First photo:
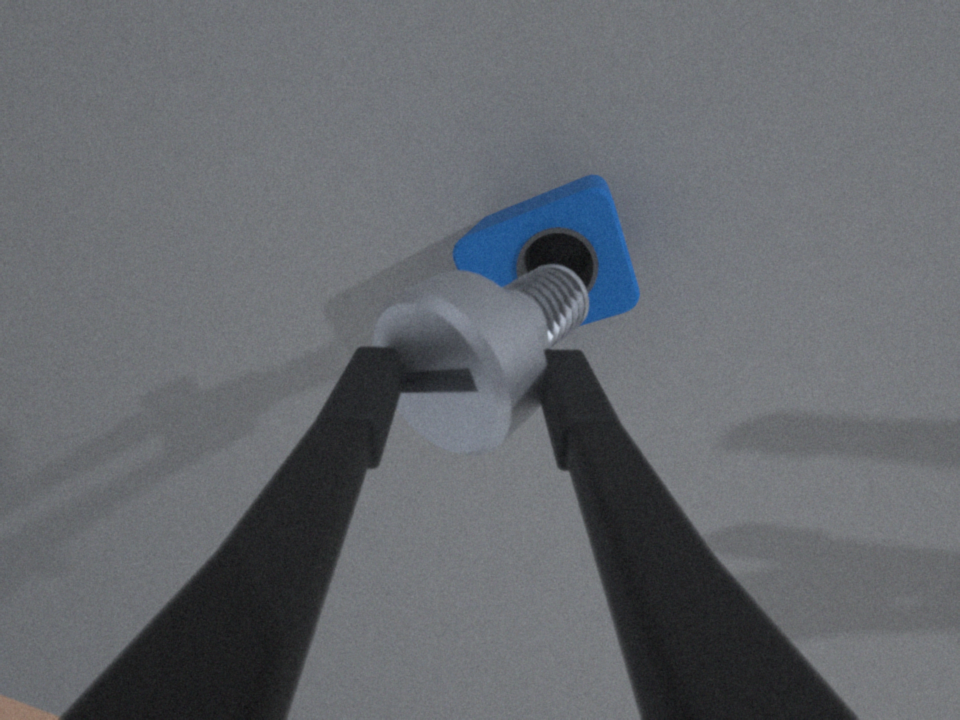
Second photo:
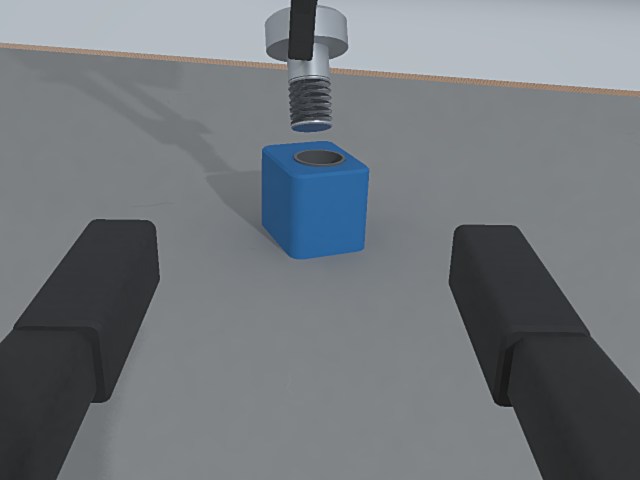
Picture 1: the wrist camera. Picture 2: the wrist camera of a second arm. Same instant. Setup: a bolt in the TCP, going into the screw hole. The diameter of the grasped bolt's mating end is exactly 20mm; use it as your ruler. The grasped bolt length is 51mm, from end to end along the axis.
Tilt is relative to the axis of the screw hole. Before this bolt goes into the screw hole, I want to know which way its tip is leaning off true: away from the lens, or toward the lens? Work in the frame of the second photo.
Toward the lens
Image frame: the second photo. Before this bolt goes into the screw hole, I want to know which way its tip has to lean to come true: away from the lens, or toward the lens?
Away from the lens
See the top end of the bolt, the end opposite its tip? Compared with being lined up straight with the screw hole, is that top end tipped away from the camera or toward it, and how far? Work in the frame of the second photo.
Away from the camera, 27 degrees.
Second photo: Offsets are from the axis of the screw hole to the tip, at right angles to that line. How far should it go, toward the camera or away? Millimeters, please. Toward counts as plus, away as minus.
-1.5 mm
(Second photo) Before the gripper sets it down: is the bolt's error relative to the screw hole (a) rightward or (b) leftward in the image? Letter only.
b
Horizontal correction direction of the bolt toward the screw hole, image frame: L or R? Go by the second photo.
R
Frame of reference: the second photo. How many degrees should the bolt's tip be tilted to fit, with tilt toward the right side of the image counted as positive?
-5°
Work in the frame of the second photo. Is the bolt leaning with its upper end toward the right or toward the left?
Its upper end is leaning toward the left.
